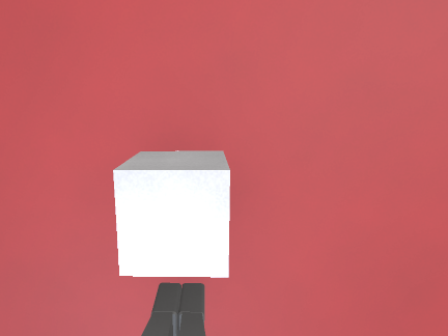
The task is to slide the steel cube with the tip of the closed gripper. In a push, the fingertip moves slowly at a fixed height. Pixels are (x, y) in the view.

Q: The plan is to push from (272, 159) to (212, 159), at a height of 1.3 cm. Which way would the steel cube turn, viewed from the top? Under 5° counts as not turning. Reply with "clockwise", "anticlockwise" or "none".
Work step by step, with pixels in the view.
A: In the view, it goes mostly left.
The center of mass is at (178, 205). Projected to the push's height, it's at (179, 201).
The push's line passes above the center of mass.
Pushing left, above the center of mass, turns it counterclockwise.
Answer: anticlockwise
